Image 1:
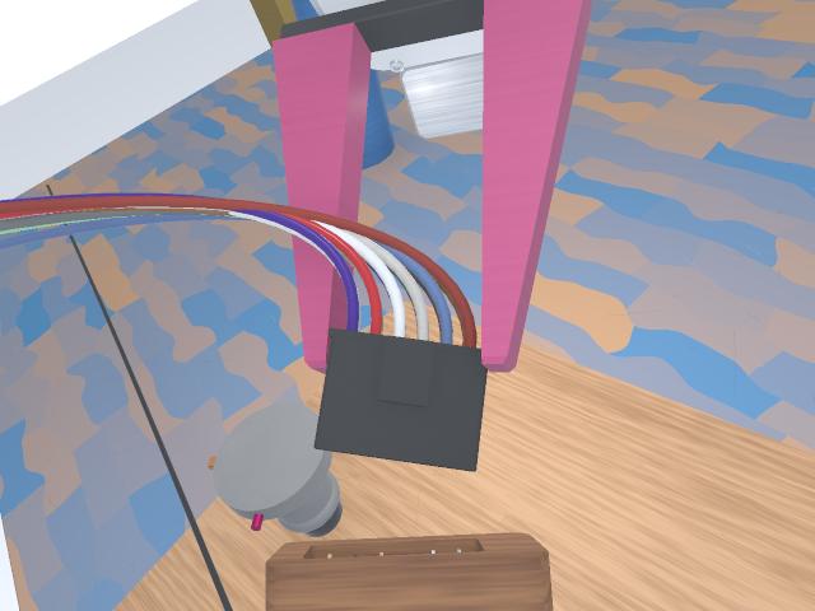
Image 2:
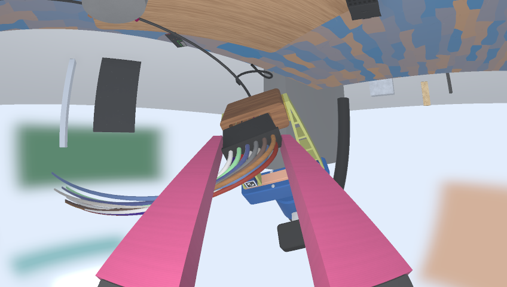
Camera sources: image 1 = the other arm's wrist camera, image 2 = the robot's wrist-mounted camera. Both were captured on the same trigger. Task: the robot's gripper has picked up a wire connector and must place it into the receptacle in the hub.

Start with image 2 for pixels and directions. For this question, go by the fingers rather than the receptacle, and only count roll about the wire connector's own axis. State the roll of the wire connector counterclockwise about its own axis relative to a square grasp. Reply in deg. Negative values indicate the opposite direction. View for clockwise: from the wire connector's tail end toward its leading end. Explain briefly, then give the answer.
Across its leading end, its midline runs from (225, 137) to (271, 120)
Square in the fingers, that would run from (223, 130) to (272, 127)
So it's rolled about 19° counterclockwise
So: 19

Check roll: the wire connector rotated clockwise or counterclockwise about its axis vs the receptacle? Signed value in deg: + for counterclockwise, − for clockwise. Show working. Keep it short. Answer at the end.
Across its leading end, its midline runs from (225, 137) to (271, 120)
Matched to the receptacle, that would run from (225, 137) to (270, 119)
So it's rolled about 1° clockwise
So: -1

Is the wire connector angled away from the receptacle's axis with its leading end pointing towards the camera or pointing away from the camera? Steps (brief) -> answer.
Leading end at (248, 128)
20 mm back along its center line: (251, 141)
If it were straight, that would be at (246, 142)
The difference has a component of 1.7 px towards the camera
At about 1.17 px/mm, that's 1.7 / 1.17 = 1.5 mm
Its tail end leans asin(1.5 / 20) = 4° that way, so its leading end points away from the camera
So: Away

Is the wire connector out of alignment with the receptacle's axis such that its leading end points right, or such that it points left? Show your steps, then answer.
Leading end at (248, 128)
20 mm back along its center line: (251, 141)
If it were straight, that would be at (246, 142)
The difference has a component of 4.5 px right
At about 1.41 px/mm, that's 4.5 / 1.41 = 3.2 mm
Its tail end leans asin(3.2 / 20) = 9° that way, so its leading end points left
So: Left

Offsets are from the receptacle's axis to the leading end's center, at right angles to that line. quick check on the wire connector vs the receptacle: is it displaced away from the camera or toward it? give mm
toward the camera, 7.4 mm
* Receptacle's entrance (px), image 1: (394, 548)
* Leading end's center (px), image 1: (394, 458)
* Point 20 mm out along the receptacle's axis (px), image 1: (390, 457)
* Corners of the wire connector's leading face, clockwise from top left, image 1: (312, 448), (321, 446), (470, 467), (477, 472)
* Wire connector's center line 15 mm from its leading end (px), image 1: (403, 397)
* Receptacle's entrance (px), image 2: (251, 125)
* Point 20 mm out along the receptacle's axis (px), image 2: (250, 137)
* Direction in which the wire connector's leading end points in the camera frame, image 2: [-0.14, -0.50, 0.85]
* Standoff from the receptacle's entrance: 19.2 mm
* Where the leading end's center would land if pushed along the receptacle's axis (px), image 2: (249, 118)
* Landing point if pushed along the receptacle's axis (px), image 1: (397, 541)

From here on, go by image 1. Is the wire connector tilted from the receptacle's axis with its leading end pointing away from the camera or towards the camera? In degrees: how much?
0°
